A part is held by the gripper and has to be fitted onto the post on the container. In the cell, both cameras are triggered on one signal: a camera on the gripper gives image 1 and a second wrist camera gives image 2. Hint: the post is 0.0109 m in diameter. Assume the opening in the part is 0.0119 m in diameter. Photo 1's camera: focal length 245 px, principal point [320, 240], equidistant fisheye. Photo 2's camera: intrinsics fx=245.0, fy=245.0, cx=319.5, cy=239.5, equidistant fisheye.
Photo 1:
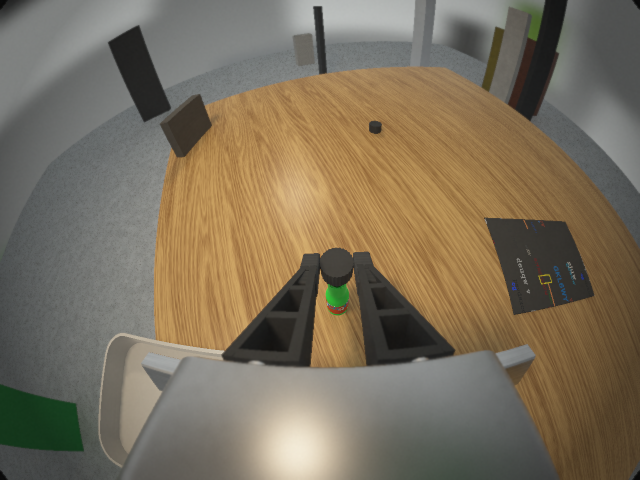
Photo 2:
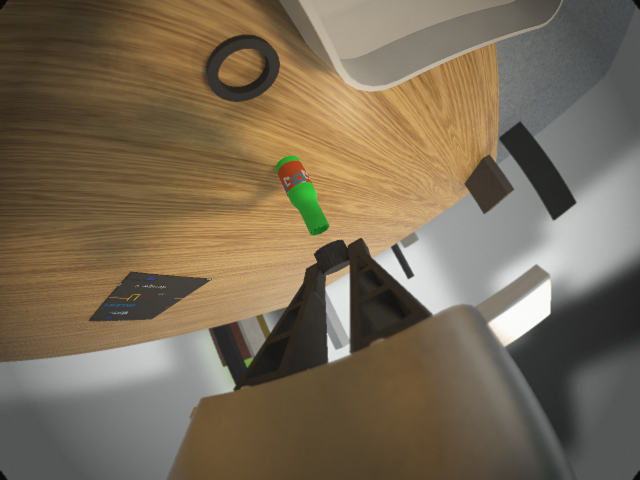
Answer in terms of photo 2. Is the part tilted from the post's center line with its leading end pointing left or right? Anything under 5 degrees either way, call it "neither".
neither
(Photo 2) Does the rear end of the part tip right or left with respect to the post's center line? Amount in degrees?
0 degrees
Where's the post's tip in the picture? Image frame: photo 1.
[337, 280]
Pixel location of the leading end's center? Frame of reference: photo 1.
[336, 272]
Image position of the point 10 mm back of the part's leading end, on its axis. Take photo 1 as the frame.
[336, 263]
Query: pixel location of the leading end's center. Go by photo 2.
[328, 248]
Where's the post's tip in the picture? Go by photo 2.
[320, 230]
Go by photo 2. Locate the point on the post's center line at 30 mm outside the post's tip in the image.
[346, 283]
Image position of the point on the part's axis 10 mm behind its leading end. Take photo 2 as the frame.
[337, 265]
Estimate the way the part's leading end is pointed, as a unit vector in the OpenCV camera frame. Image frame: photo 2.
[-0.42, -0.86, 0.30]
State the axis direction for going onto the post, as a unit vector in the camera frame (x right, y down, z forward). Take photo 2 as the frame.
[-0.42, -0.86, 0.30]
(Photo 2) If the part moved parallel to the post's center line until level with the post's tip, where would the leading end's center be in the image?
[320, 230]
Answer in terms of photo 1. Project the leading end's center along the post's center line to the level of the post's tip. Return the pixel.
[337, 280]
